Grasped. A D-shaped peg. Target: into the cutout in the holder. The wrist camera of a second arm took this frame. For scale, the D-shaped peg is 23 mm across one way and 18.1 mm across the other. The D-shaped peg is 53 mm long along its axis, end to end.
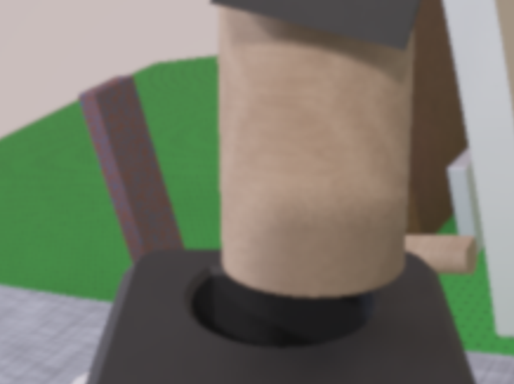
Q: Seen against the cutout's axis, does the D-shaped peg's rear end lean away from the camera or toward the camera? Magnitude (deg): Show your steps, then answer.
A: If it were straight, the D-shaped peg would be seen about 63° from end-on
It's seen about 69° from end-on
Its rear end leans 69 - 63 = 6° away from the camera, so its tip points toward the camera
So: Away, 6 deg
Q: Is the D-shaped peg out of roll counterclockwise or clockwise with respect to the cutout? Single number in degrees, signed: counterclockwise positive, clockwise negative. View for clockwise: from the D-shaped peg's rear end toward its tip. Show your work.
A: Across its tip, its midline runs from (232, 247) to (400, 272)
Matched to the cutout, that would run from (223, 259) to (402, 259)
So it's rolled about 23° clockwise
So: -23
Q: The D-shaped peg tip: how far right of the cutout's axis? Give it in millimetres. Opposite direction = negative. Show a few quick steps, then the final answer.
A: Tip at (313, 259), cutout at (282, 294)
Gap along the axis ≈ 5.0 mm
Pushed straight in, it lands at (312, 294)
Its miss has a component of 30.3 px right
Scale that way ≈ 7.73 px/mm
Offset = 30.3 / 7.73 = 3.9 mm
So: 3.9
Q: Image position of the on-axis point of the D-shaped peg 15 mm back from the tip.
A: (315, 144)
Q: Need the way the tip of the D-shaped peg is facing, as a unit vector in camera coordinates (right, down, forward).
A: [0.00, 0.95, 0.33]
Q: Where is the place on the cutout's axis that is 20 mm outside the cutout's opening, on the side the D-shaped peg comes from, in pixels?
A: (282, 147)
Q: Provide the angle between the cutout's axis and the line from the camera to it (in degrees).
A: 61 deg
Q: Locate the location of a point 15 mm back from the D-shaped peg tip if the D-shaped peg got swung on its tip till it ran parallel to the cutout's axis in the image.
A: (315, 147)
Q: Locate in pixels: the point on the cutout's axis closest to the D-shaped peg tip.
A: (282, 259)
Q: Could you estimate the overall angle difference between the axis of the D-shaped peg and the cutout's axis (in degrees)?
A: 6 deg
